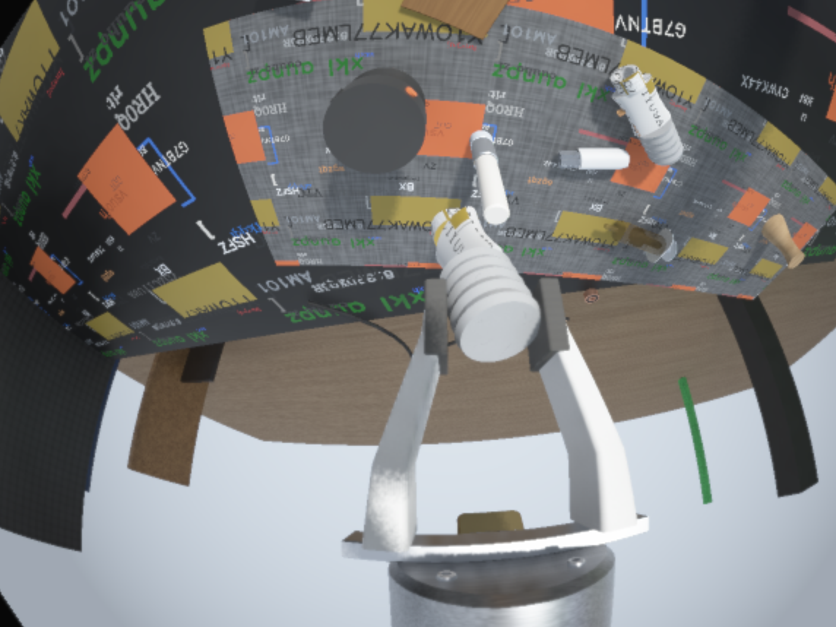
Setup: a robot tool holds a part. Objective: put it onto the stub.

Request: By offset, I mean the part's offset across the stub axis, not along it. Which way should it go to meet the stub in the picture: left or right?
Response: Right
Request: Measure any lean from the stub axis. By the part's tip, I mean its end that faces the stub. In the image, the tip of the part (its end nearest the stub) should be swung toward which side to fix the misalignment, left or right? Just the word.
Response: right
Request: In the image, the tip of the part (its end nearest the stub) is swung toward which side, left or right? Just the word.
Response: left
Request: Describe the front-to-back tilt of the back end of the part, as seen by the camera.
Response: Leaning toward the camera
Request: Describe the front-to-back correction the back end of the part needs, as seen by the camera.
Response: Leaning away from the camera
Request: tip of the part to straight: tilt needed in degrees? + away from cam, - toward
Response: -12°
